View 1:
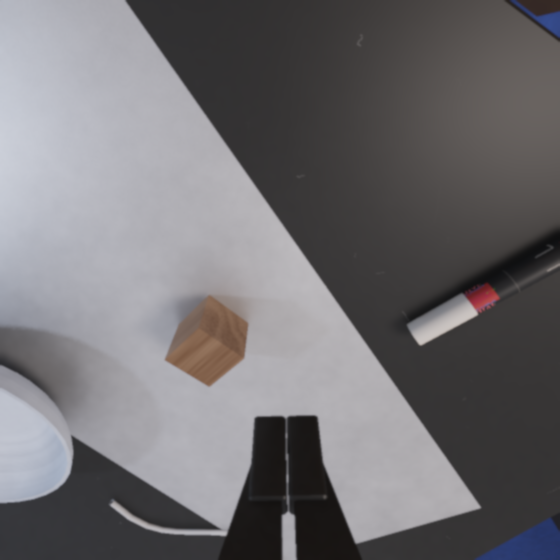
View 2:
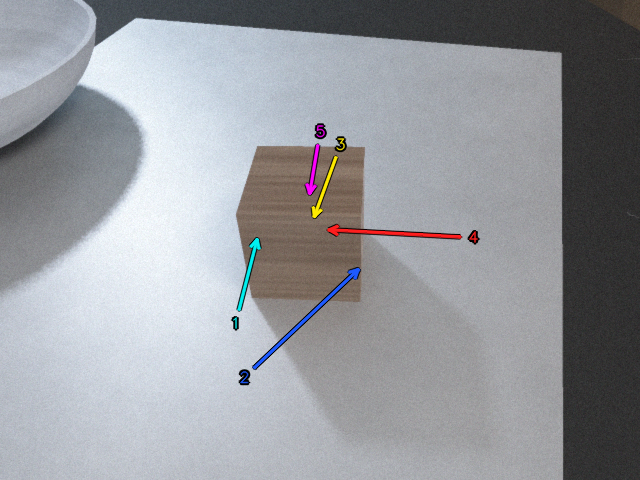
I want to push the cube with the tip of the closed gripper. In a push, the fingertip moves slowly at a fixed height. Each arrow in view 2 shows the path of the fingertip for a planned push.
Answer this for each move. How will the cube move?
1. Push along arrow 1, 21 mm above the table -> It slides, and turns clockwise by about 25° (seen from above).
